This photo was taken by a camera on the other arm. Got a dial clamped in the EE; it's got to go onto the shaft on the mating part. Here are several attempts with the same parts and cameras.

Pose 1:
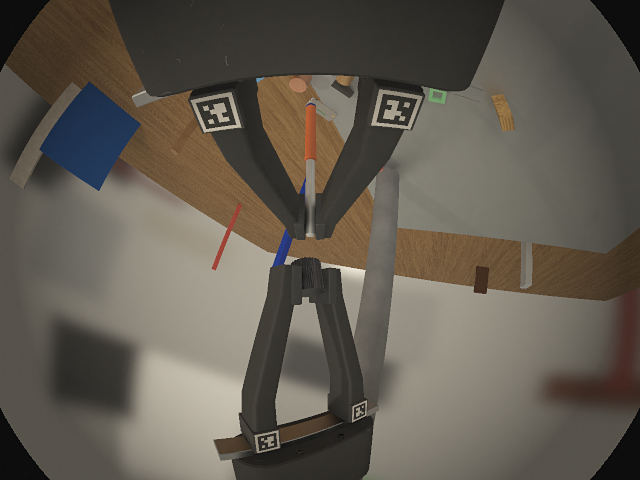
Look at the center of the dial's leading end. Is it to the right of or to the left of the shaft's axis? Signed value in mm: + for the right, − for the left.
-3

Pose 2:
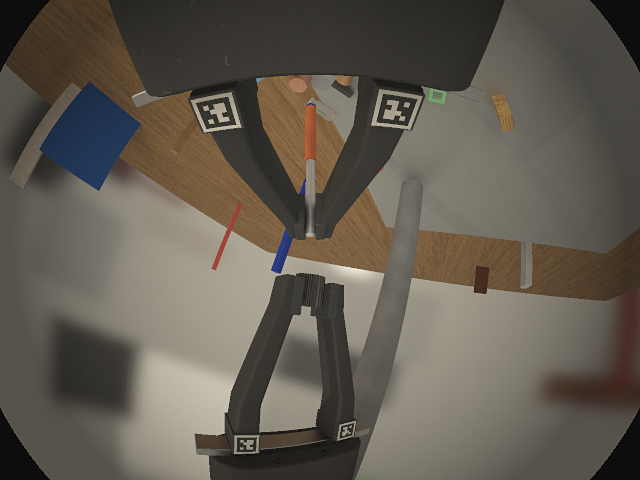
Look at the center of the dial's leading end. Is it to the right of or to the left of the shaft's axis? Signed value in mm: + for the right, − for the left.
0

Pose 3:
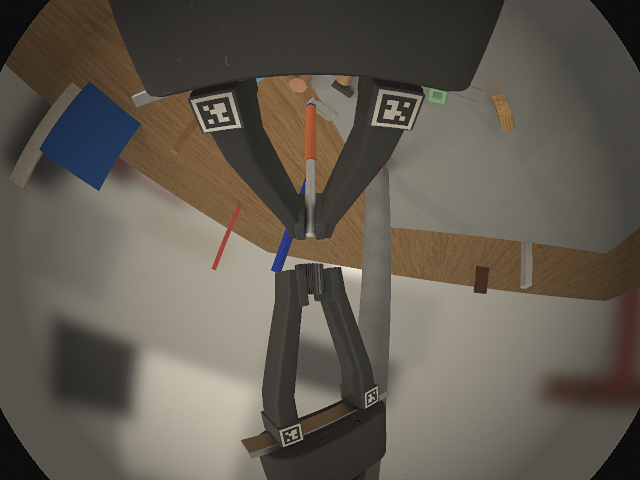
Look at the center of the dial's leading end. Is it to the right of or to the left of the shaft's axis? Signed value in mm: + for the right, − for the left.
-1

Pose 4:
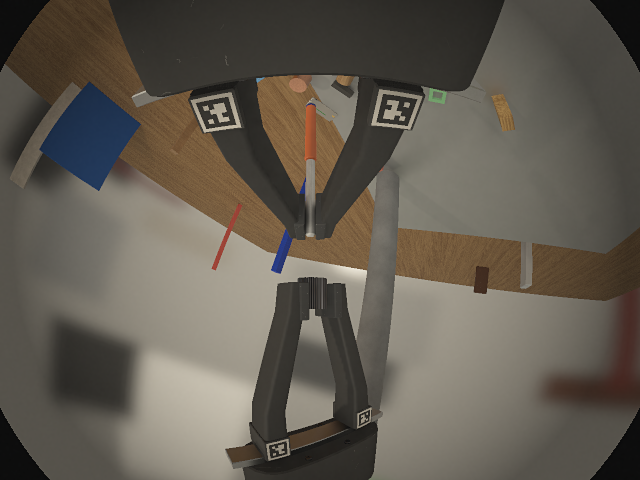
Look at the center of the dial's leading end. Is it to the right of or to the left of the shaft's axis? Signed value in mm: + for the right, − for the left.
+1

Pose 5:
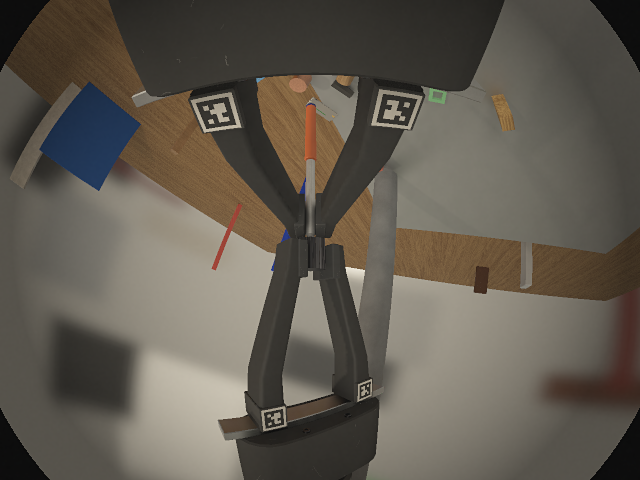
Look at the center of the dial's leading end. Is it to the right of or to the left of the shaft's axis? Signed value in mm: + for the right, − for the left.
0

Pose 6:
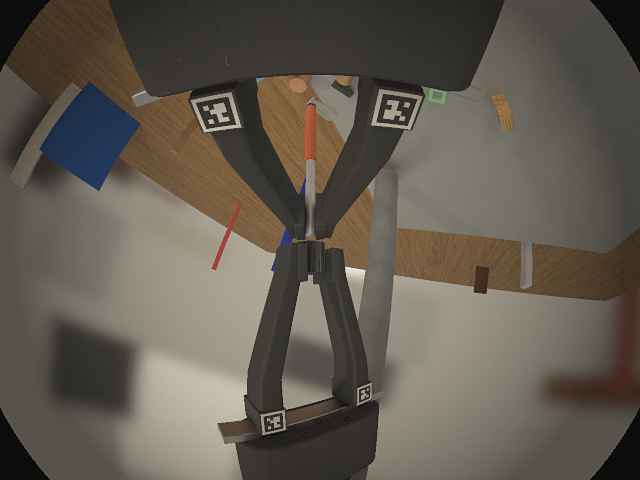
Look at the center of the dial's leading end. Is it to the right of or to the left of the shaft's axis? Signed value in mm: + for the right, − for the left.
0

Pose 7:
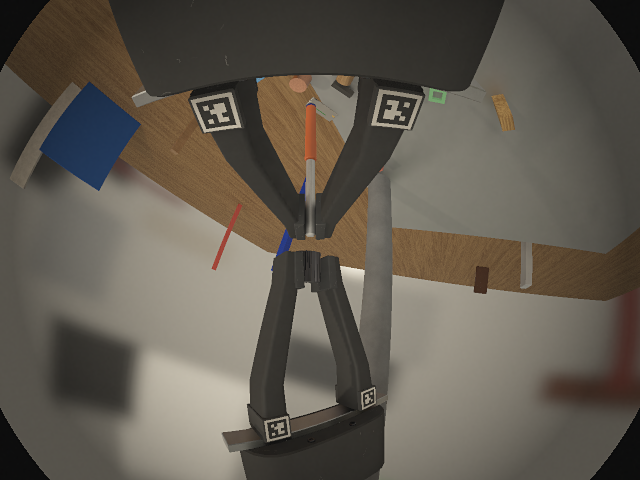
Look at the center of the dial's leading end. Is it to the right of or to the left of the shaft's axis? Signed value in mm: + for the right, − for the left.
-3

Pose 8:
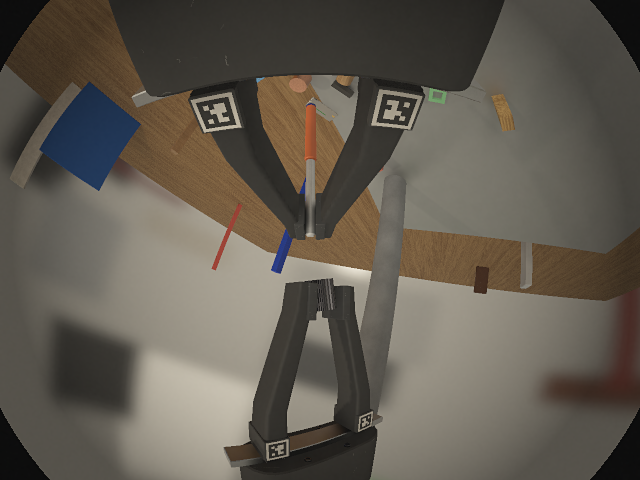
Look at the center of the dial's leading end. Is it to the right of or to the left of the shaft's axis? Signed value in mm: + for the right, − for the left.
+5
